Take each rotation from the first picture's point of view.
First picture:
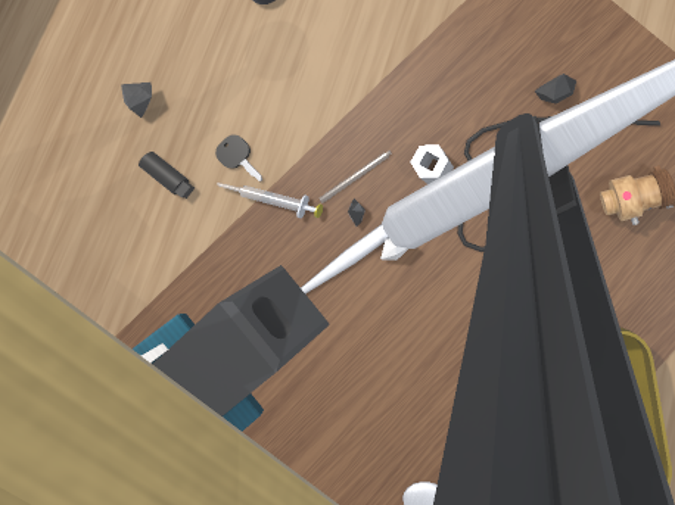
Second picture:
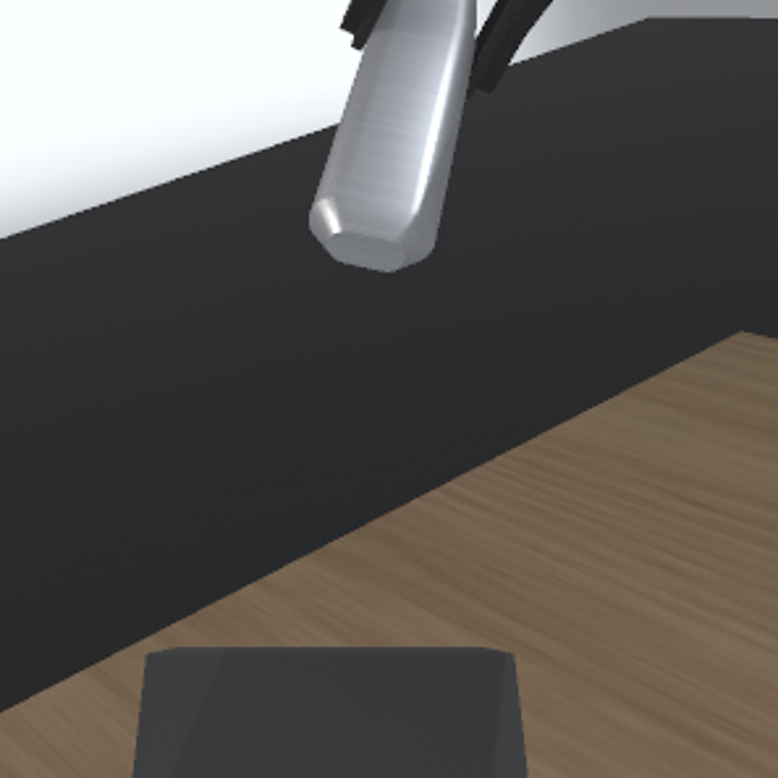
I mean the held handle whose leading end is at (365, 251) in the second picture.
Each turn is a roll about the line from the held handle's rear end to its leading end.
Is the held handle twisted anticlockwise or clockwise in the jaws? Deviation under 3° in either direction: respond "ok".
clockwise
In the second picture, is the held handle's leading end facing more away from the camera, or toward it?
toward
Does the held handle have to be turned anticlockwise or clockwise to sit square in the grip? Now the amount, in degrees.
anticlockwise, 14°
